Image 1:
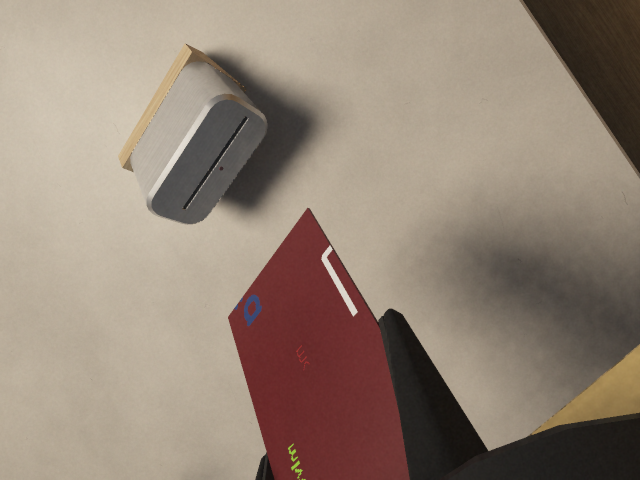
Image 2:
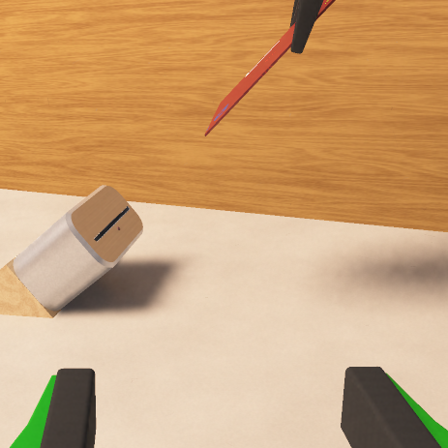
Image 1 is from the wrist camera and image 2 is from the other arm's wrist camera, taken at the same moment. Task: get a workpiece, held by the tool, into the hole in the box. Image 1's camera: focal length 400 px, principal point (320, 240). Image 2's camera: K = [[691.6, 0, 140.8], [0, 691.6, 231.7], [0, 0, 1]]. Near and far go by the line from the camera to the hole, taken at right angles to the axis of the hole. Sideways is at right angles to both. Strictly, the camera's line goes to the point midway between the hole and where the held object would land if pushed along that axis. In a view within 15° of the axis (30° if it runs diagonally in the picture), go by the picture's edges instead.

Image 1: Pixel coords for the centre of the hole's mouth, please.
(214, 165)
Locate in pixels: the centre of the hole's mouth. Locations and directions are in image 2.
(113, 222)
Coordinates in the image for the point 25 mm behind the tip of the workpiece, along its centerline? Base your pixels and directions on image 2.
(251, 78)
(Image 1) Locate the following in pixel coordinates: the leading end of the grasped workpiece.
(265, 266)
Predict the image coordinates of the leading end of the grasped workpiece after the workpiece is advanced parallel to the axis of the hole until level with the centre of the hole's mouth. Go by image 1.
(201, 158)
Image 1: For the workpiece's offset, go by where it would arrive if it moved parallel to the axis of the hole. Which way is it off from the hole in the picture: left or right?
Left
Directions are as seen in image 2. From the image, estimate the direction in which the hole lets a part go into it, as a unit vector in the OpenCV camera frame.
[-0.71, 0.58, 0.40]
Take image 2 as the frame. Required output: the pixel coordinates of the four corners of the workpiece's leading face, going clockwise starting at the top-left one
(219, 103), (221, 104), (206, 135), (204, 134)
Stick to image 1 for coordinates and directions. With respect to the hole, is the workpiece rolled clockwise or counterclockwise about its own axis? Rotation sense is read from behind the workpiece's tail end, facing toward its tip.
Counterclockwise
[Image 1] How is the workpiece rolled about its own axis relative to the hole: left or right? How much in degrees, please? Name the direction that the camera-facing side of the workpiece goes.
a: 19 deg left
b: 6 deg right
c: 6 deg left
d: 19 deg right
c
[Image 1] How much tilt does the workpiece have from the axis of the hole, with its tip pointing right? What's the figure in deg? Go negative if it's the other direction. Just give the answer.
6
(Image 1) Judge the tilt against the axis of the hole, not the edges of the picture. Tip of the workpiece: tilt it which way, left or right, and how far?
6° to the left
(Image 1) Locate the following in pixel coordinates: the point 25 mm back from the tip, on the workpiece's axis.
(288, 322)
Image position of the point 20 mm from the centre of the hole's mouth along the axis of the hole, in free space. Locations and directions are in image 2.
(141, 199)
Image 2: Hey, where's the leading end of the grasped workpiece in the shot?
(213, 118)
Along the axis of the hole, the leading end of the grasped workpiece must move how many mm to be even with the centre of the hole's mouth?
73.0 mm
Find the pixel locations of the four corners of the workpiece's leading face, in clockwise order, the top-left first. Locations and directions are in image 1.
(305, 210), (307, 211), (231, 314), (229, 314)
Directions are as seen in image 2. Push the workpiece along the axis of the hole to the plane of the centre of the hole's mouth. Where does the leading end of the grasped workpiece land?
(103, 211)
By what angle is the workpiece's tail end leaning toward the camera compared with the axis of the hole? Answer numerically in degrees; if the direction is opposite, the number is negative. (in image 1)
4
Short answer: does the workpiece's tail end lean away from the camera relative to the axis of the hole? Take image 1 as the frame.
No
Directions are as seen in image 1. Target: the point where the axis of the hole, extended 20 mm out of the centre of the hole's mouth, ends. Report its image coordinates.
(228, 188)
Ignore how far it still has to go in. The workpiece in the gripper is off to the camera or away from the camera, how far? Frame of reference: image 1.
To the camera, 6.3 mm.
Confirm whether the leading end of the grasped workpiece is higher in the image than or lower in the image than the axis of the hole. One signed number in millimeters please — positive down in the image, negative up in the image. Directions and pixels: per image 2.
-7.2
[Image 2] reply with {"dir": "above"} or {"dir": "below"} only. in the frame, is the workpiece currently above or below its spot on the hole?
{"dir": "above"}
